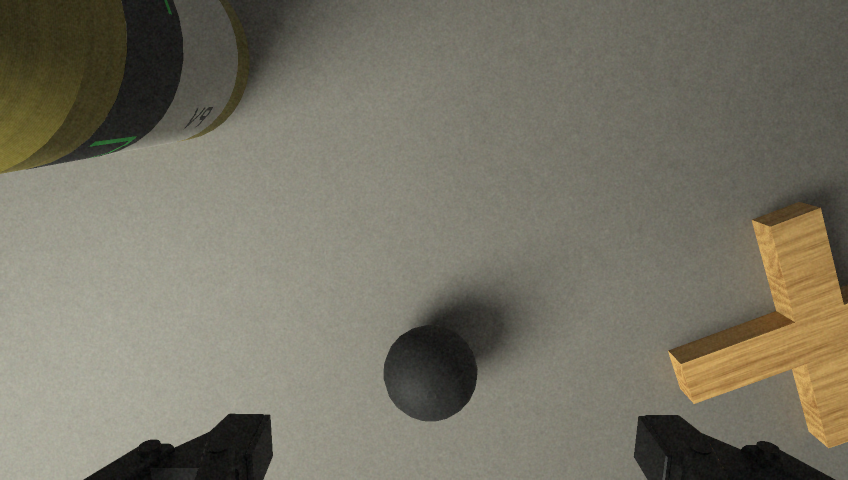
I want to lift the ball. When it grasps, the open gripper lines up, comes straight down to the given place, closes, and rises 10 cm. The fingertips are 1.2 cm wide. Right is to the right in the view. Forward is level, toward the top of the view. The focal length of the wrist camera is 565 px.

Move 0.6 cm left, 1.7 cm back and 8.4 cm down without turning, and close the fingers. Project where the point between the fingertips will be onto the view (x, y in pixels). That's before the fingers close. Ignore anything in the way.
(426, 352)

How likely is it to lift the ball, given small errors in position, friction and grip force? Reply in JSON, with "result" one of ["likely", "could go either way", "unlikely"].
{"result": "likely"}

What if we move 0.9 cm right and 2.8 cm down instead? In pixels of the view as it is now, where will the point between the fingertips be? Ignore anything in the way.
(479, 382)

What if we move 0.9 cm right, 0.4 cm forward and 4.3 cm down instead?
(473, 348)

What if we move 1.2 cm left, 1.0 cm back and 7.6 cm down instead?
(411, 345)
